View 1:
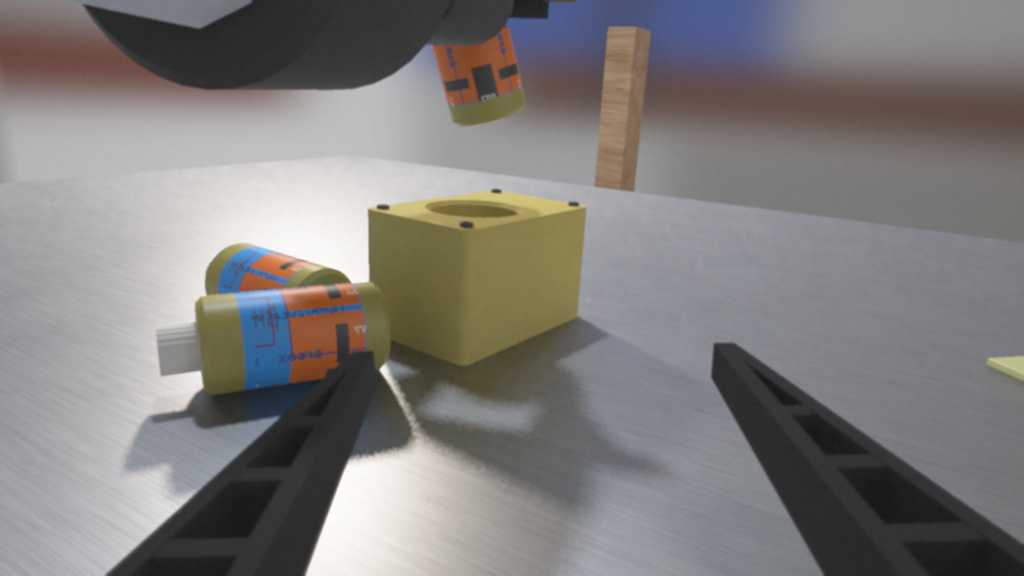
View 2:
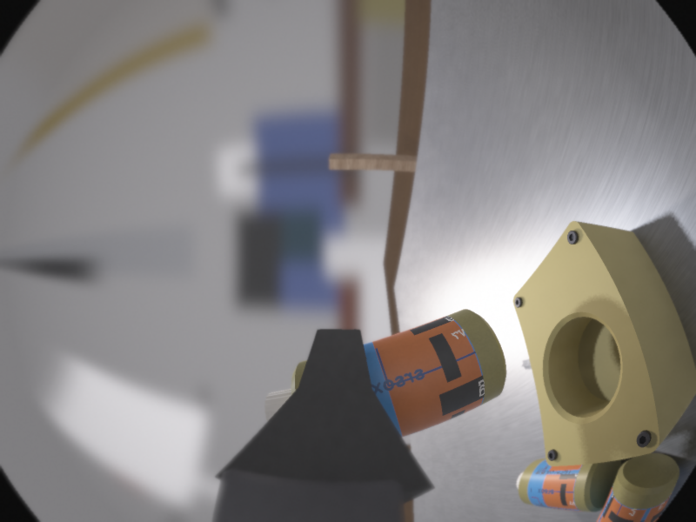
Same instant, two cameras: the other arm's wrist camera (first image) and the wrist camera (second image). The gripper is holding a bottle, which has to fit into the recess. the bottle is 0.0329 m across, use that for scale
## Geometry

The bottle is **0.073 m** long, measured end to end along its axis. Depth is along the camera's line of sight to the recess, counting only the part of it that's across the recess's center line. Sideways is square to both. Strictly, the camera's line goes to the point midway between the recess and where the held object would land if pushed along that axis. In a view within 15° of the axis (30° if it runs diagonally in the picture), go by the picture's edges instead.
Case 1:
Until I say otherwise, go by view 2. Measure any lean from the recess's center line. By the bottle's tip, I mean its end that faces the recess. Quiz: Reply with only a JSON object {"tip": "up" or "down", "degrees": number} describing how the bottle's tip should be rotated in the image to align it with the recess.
{"tip": "down", "degrees": 16}
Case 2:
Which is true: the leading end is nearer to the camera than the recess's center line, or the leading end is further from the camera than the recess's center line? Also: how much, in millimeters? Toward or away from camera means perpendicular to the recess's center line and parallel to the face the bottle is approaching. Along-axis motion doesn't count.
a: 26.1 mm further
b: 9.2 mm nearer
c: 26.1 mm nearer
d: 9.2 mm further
d
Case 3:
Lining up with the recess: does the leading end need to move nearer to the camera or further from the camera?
nearer
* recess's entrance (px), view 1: (474, 208)
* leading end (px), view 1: (490, 116)
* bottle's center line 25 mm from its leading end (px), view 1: (475, 57)
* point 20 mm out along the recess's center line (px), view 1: (476, 160)
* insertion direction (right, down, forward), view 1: [-0.05, 0.96, 0.29]
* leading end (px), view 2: (482, 351)
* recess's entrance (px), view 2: (577, 369)
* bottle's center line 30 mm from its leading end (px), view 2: (400, 385)
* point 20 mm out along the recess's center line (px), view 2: (542, 381)
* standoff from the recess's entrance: 37.4 mm
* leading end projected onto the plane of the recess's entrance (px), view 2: (556, 338)
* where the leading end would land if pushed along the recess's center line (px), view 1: (486, 202)
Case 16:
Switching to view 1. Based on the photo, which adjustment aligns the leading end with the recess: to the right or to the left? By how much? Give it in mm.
left, 5.3 mm
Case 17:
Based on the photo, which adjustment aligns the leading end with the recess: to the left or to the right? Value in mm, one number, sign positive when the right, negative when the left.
-5.3
